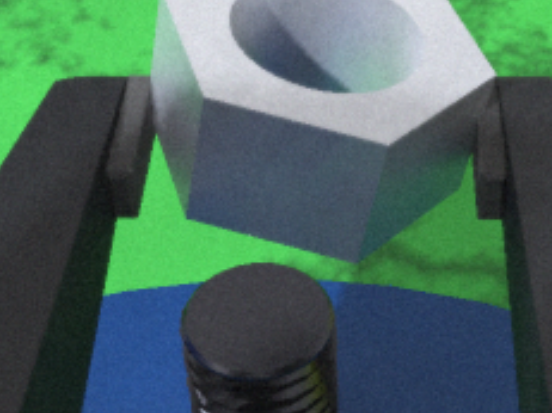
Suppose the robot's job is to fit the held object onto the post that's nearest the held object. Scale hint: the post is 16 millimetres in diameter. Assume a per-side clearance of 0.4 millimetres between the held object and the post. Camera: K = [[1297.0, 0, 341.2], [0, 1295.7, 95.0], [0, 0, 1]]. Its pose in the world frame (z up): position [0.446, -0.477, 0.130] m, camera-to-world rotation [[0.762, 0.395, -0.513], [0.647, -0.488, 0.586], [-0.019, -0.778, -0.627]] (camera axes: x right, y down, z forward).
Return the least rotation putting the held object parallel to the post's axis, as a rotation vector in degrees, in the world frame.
[8, -8, 0]
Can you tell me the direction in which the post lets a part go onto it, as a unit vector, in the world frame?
[0.00, 0.00, -1.00]
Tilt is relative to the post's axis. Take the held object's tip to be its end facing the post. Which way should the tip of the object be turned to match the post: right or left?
Right
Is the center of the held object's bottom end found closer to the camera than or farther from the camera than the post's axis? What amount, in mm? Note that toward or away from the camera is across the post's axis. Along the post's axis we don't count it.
farther, 1.2 mm
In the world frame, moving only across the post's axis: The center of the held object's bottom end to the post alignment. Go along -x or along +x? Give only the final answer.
-x
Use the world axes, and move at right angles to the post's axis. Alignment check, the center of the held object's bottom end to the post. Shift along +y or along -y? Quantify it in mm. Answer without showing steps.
-y, 4.7 mm
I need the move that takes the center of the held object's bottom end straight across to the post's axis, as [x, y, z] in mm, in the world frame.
[-2.9, -4.7, 0.0]
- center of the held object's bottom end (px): (302, 149)
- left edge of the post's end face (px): (185, 320)
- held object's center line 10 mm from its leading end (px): (320, 63)
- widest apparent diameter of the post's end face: 144 px
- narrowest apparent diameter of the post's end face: 108 px
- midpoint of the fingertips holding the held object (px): (312, 95)
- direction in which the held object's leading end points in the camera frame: [-0.18, 0.77, 0.61]
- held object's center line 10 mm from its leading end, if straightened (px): (297, 62)
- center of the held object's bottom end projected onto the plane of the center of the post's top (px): (309, 301)
